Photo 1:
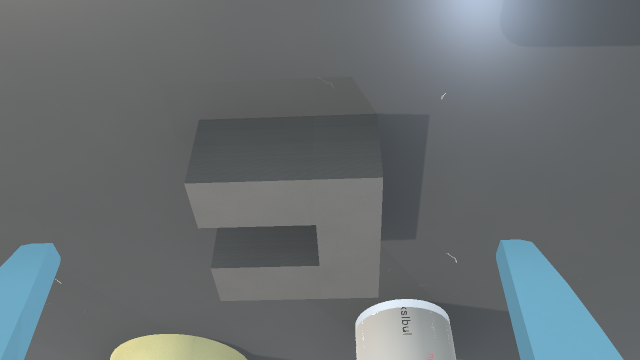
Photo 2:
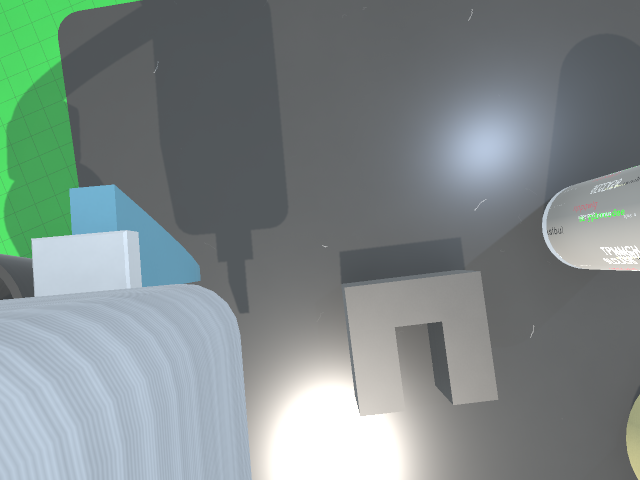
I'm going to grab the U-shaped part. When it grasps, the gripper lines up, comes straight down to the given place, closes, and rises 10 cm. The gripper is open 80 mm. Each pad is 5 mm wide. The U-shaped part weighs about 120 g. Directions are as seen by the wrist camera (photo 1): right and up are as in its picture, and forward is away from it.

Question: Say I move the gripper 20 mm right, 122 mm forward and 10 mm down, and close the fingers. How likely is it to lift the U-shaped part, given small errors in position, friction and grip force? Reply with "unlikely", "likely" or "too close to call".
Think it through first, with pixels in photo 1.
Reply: Open fingertips: (247, 238) and (452, 236)
Their height above the table: 29 mm
Way in: clear.
The fingers overlap it by 5 mm from their tips.
Width at the pads: 23 mm
Once gripped, the pads press on it head-on.
Weight: about 120 g
Center of mass: (302, 213), 19 mm horizontally from the middle of where it's gripped
The pads can hold that.
Answer: likely
